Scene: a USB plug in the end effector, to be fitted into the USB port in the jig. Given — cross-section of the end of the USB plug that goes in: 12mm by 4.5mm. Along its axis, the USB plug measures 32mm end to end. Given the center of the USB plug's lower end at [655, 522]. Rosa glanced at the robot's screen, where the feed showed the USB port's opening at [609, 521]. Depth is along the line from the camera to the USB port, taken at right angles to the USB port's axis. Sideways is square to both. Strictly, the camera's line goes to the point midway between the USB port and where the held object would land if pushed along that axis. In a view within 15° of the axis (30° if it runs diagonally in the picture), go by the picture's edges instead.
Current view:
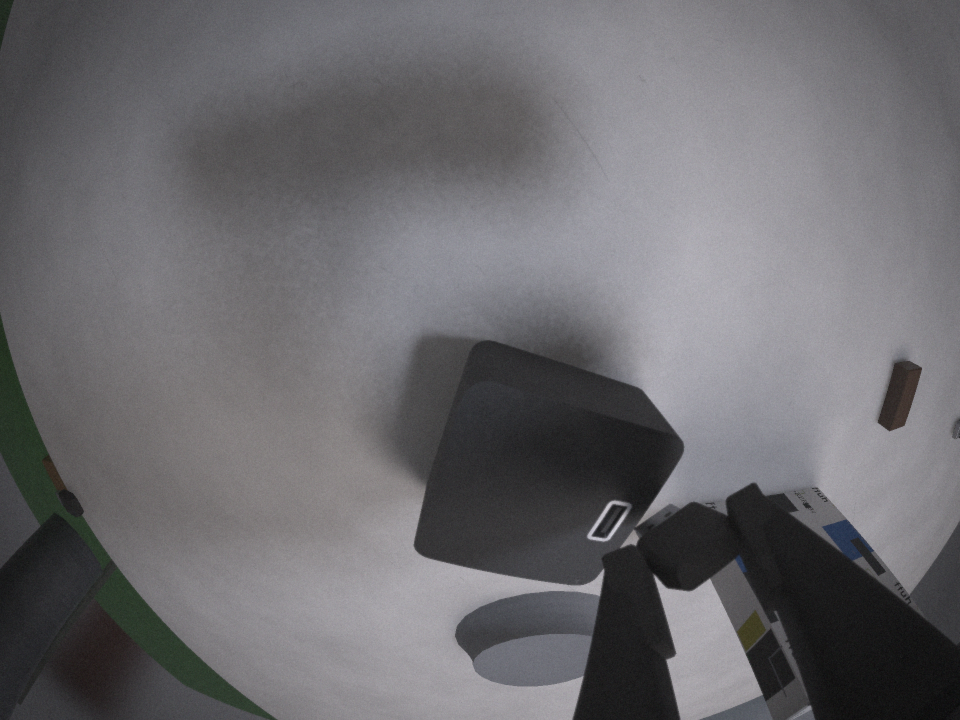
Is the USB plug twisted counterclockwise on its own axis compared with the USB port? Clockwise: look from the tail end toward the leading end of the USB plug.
No
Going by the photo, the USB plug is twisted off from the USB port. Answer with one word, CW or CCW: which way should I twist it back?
CCW
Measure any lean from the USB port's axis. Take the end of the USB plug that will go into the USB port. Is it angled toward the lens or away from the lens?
Away from the lens
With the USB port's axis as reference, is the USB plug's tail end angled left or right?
Right
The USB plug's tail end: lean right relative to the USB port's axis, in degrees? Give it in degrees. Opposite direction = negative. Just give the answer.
9
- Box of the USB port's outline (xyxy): [590, 503, 628, 538]
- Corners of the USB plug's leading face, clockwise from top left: [633, 528], [670, 502], [677, 515], [640, 541]
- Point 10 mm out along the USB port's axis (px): [618, 549]
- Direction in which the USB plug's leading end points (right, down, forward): [0.10, 0.16, 0.98]
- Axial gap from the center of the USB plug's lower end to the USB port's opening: 3 mm
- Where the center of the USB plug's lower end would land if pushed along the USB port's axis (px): [651, 513]
